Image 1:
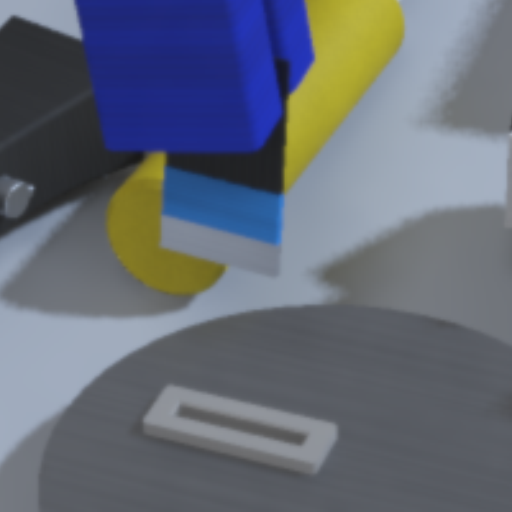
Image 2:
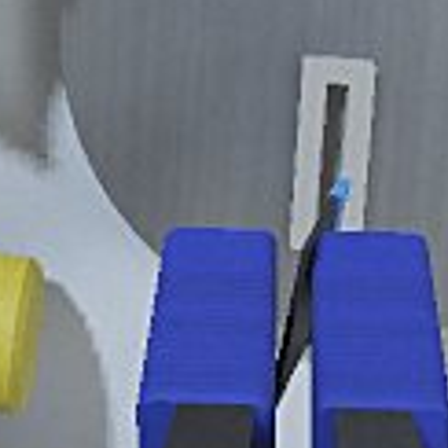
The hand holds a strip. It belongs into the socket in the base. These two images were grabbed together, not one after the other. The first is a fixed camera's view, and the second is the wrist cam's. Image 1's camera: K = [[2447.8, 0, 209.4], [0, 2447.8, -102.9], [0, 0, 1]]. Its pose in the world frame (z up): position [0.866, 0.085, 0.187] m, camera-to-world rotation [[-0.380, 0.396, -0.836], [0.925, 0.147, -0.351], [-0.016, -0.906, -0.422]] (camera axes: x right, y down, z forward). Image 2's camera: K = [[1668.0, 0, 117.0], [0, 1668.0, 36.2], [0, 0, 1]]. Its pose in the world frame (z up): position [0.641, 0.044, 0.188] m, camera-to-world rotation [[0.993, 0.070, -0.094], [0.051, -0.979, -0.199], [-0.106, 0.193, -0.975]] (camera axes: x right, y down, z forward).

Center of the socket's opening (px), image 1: [239, 423]
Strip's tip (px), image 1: [219, 260]
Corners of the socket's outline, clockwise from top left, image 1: [180, 402], [307, 432], [300, 444], [172, 413]
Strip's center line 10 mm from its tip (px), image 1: [223, 179]
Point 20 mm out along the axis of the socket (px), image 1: [237, 280]
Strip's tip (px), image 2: [335, 239]
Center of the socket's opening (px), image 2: [332, 157]
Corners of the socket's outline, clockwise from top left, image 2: [327, 85], [348, 86], [337, 228], [316, 226]
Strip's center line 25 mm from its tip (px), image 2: [289, 328]
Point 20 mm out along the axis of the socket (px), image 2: [336, 210]
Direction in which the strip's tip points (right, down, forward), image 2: [0.28, -0.18, 0.94]
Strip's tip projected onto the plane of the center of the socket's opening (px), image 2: [331, 176]
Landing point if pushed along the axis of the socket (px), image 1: [222, 419]
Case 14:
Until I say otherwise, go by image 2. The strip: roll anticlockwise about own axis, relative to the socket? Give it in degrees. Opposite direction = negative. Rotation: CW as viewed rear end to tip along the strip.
-8
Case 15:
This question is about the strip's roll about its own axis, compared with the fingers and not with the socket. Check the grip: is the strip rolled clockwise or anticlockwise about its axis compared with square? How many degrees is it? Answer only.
Clockwise, 11°
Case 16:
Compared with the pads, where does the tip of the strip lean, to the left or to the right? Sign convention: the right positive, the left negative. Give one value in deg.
10
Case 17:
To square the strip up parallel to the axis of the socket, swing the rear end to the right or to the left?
Right
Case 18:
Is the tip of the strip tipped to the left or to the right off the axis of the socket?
Right
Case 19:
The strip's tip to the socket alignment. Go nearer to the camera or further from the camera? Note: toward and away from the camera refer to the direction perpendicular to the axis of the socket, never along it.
Nearer
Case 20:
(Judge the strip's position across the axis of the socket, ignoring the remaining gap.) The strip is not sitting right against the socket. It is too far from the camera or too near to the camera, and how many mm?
Too far from the camera, by 2 mm.
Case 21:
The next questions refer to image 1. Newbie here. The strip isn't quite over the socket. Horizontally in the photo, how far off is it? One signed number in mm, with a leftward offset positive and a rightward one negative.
+2 mm
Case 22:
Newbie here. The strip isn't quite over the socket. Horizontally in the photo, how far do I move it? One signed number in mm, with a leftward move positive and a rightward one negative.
-2 mm
